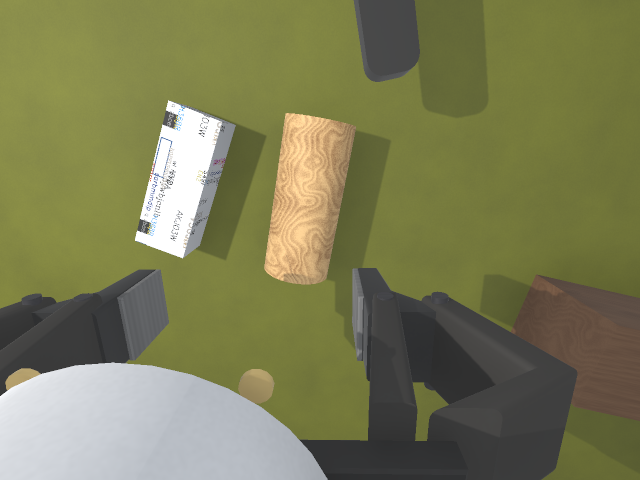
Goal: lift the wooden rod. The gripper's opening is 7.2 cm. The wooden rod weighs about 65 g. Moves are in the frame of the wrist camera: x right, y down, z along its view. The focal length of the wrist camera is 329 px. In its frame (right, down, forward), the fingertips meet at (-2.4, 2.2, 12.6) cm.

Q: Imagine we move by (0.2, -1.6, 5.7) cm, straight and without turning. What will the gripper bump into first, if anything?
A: Nothing

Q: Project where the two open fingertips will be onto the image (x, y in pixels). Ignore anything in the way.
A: (216, 249) and (345, 248)
